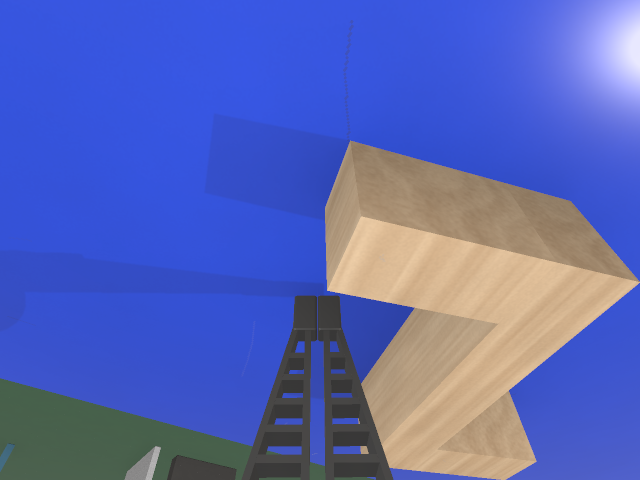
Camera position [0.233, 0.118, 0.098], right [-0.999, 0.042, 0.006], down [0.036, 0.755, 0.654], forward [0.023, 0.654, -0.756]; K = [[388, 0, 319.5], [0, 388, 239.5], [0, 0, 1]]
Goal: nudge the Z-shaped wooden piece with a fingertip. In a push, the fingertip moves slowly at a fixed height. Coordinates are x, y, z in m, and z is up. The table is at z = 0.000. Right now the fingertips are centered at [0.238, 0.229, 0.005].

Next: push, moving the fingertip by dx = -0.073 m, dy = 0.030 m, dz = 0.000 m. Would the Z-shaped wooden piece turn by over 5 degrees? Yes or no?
No
